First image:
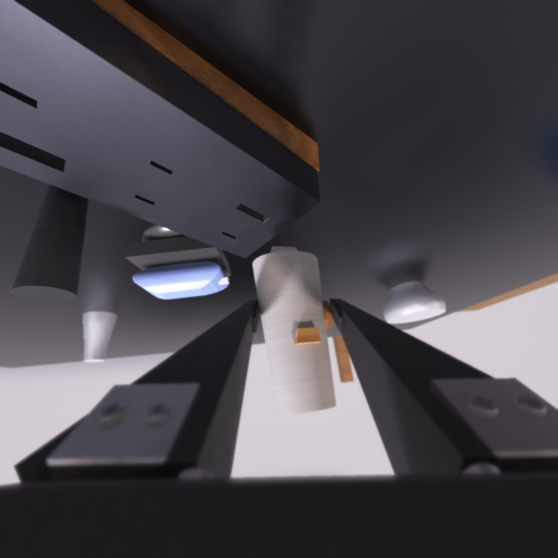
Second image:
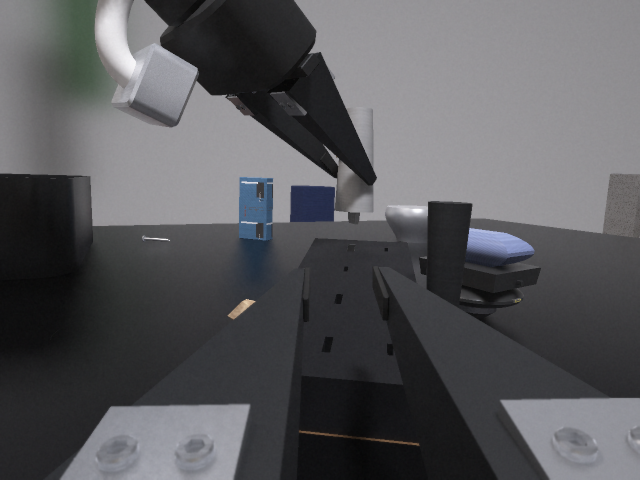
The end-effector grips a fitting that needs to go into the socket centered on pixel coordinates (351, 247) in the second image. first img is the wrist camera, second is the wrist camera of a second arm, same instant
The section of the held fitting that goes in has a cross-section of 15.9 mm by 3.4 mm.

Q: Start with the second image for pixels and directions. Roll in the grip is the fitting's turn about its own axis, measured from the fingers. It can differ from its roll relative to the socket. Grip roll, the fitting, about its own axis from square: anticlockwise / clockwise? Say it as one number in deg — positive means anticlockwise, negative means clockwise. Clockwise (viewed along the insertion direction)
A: -18.3

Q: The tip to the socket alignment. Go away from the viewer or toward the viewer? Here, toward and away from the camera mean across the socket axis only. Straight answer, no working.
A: toward

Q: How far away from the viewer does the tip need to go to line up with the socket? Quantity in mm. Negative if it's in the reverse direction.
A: -20.1

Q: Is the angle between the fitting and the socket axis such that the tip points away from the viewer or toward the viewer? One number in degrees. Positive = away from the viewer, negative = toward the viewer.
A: -7.7

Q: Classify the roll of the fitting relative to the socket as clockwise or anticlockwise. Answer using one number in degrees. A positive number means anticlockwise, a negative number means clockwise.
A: 22.3
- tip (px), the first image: (283, 247)
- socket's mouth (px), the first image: (252, 213)
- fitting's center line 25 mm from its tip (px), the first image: (289, 292)
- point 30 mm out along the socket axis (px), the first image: (250, 265)
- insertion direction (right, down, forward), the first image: [-0.02, -0.90, 0.44]
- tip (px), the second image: (353, 223)
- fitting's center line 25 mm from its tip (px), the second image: (354, 188)
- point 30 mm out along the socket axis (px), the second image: (352, 204)
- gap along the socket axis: 12.4 mm
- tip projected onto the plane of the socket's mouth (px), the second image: (352, 240)
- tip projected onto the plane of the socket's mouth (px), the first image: (282, 229)
